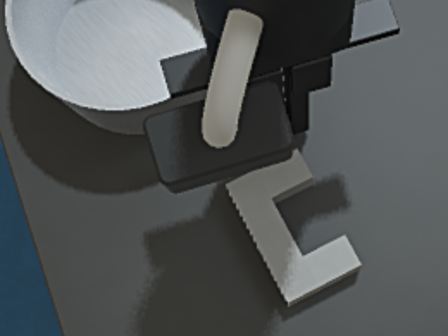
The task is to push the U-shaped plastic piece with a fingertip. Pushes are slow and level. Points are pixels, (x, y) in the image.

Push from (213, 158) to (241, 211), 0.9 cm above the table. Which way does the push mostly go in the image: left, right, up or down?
down

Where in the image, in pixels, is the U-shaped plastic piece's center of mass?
(286, 230)

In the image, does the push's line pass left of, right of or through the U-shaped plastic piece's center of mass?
Left of it

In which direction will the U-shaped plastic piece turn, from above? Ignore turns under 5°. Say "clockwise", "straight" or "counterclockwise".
counterclockwise
